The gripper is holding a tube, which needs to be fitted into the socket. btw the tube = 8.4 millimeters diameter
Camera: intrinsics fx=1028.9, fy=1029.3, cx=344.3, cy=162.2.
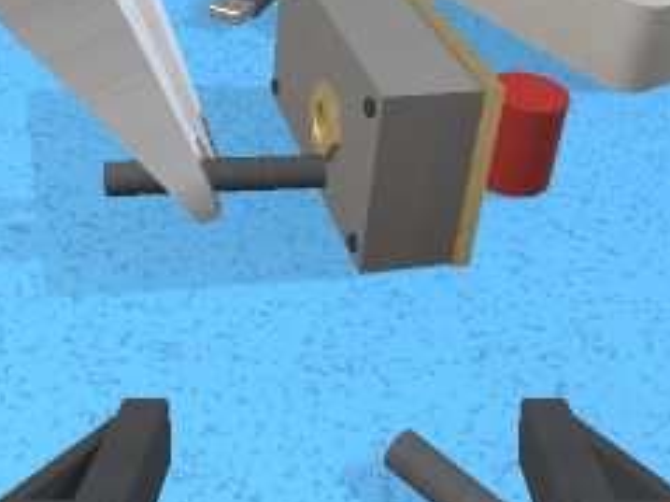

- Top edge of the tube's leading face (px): (322, 154)
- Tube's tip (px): (322, 171)
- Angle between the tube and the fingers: 61 degrees
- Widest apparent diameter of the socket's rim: 38 px
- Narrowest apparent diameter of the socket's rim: 11 px
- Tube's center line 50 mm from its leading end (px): (117, 178)

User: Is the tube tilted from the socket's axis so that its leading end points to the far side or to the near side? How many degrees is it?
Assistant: Near side, 3 degrees

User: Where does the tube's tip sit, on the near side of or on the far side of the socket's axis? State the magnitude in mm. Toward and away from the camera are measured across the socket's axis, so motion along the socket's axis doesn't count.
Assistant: Unclear from this view: somewhere between 4 mm to the near side and 7 mm to the far side. A closer look or another angle would help.
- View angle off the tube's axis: 77 degrees
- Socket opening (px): (319, 122)
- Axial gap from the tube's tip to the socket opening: 0 mm

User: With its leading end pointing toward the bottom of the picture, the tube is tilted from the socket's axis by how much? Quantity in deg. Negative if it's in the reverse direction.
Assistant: 3
